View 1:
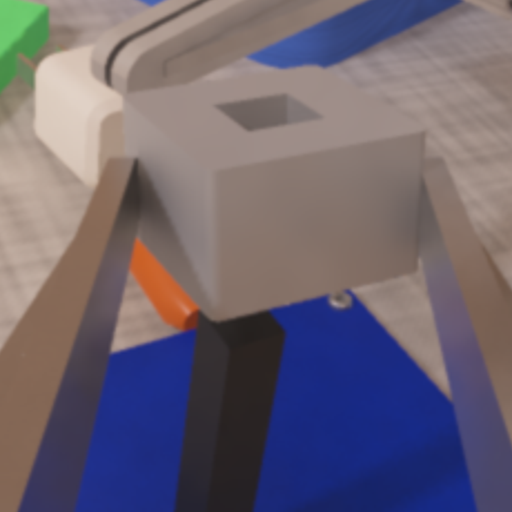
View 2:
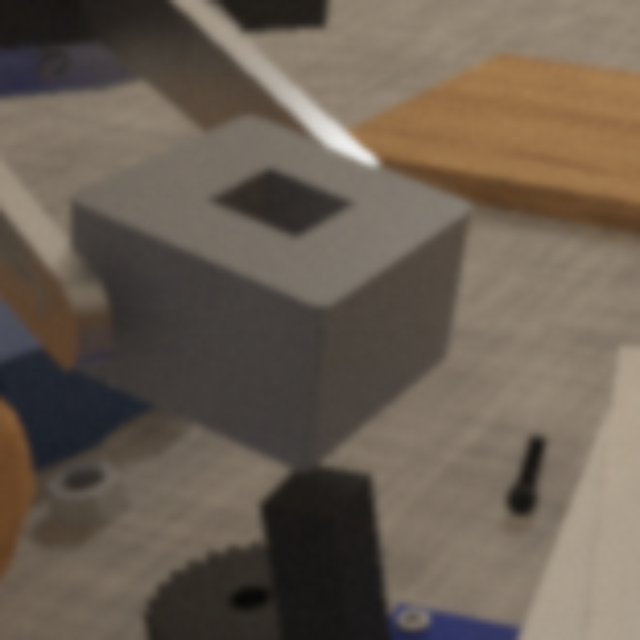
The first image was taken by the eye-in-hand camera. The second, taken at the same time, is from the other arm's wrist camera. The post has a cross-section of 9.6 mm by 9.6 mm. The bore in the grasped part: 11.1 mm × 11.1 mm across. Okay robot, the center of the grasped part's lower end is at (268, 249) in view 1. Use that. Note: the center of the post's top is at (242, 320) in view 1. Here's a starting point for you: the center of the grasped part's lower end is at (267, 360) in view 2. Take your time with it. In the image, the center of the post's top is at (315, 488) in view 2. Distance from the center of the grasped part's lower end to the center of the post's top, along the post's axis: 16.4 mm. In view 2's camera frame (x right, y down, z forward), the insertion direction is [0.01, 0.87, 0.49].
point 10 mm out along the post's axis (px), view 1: (250, 268)
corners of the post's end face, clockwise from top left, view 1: (198, 308), (254, 292), (286, 332), (229, 349)
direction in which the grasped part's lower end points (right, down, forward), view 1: [0.00, 0.91, 0.41]
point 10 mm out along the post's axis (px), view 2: (305, 414)
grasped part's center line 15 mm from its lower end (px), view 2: (278, 244)
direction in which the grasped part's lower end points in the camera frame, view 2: [-0.22, 0.82, 0.53]
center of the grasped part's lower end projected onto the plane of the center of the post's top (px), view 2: (287, 482)
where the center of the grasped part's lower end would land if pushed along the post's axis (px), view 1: (254, 337)
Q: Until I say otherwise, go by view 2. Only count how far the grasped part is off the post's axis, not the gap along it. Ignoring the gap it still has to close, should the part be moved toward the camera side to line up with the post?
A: Yes
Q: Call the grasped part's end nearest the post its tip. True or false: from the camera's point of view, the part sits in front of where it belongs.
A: False
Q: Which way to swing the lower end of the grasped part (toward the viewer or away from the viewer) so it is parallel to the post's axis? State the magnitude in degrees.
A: toward, 7°
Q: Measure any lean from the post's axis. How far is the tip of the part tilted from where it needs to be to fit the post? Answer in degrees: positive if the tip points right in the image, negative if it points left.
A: -12°
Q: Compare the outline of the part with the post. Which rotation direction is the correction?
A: Counterclockwise
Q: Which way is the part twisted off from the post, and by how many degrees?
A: Clockwise, 5°
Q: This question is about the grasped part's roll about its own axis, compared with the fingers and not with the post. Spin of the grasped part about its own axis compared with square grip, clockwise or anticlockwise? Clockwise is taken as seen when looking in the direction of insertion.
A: anticlockwise
